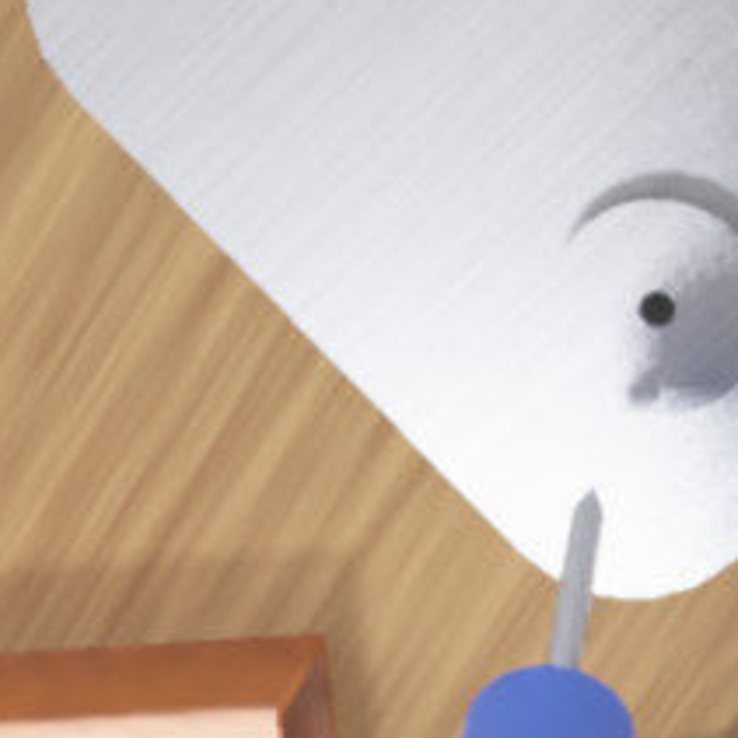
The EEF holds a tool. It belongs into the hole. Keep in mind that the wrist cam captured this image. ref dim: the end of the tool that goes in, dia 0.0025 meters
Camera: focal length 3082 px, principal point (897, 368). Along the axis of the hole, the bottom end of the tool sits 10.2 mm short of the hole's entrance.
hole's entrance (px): (657, 309)
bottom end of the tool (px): (592, 487)
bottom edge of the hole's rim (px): (657, 327)
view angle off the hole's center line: 13 degrees
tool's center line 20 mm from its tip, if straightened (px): (558, 566)
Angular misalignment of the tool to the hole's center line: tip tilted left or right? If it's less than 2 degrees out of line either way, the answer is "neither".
neither
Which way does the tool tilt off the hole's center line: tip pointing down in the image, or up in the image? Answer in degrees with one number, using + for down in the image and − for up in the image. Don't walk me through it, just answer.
-15
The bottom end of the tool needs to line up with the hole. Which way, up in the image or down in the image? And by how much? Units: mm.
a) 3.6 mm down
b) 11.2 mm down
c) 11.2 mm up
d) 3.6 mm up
c
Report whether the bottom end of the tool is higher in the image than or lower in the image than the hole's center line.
lower
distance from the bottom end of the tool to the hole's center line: 11.9 mm
